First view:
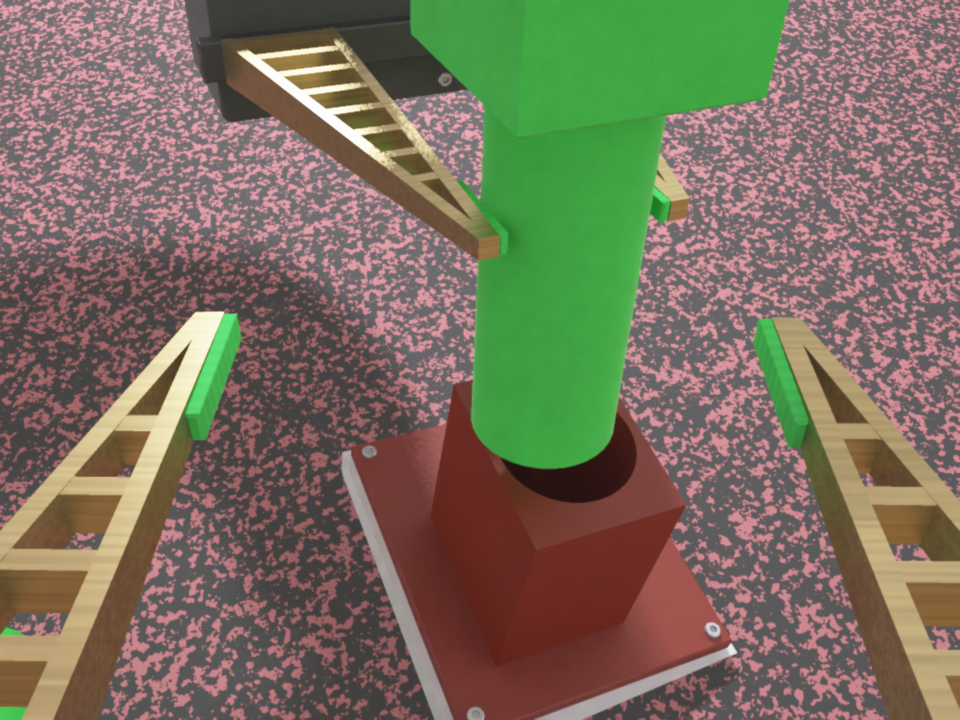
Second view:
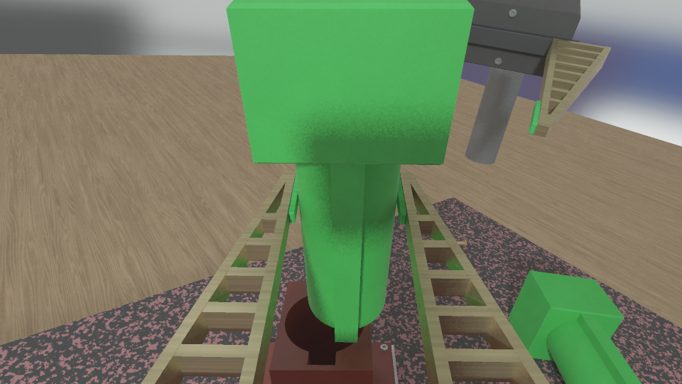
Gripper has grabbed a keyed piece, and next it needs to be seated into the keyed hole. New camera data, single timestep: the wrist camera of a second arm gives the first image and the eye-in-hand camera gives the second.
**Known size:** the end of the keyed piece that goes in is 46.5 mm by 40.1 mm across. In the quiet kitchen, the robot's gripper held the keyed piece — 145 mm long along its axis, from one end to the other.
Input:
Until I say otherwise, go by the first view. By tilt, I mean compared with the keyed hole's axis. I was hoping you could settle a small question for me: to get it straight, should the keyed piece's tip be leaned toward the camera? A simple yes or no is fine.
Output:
No
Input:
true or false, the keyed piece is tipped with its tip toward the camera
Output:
true
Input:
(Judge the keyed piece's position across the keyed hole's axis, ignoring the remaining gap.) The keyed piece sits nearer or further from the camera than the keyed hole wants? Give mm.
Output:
Nearer, 8.3 mm.
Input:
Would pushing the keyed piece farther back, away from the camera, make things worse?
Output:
No
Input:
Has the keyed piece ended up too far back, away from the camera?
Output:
No
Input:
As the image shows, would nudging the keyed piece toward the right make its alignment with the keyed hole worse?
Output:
No
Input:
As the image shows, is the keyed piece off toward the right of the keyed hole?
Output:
No
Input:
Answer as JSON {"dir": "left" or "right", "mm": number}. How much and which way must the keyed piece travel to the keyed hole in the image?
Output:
{"dir": "right", "mm": 8.8}
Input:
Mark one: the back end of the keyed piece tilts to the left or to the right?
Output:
left
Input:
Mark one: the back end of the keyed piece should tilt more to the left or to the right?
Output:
right
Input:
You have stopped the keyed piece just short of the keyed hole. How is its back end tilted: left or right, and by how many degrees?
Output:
Left, 8°
